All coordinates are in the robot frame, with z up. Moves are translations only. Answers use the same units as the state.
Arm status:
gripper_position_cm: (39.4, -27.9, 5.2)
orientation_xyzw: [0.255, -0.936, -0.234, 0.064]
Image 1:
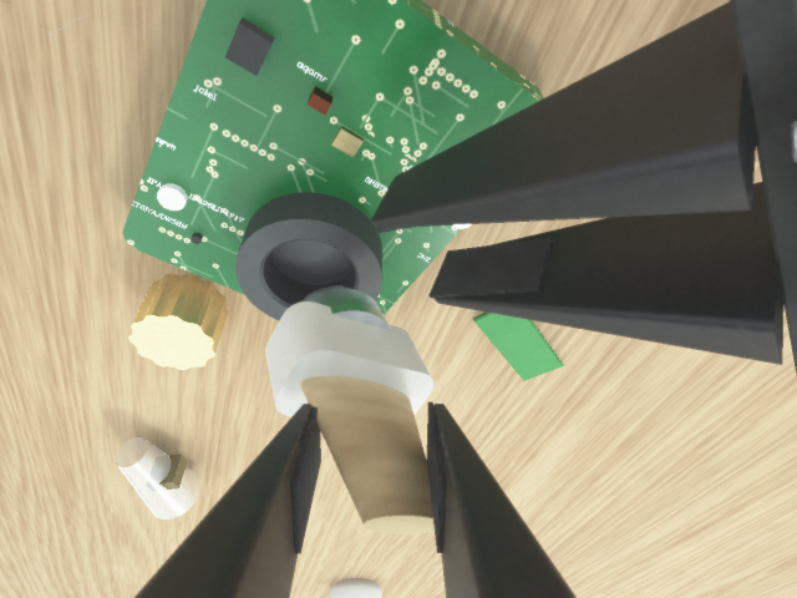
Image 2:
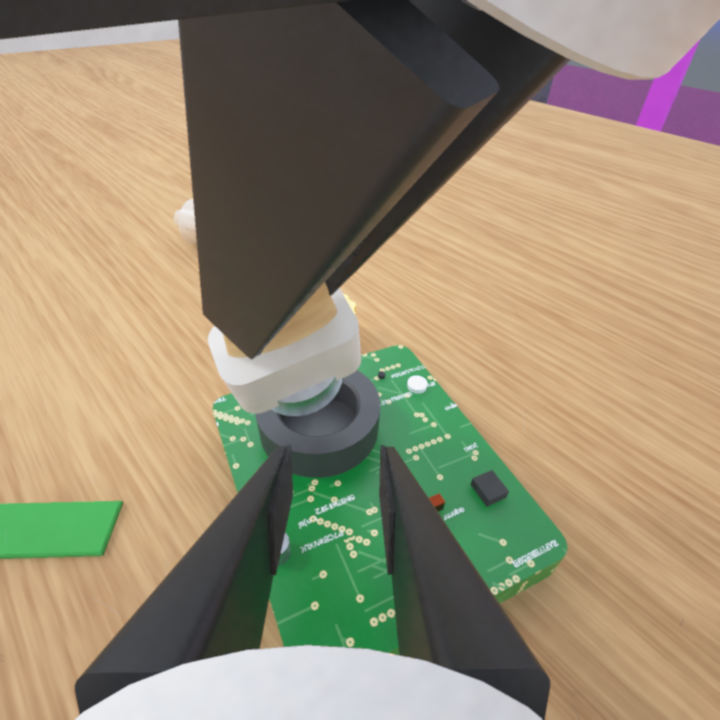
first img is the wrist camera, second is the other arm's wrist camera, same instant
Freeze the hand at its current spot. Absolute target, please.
(39.4, -27.9, 5.2)

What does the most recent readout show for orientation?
[0.255, -0.936, -0.234, 0.064]
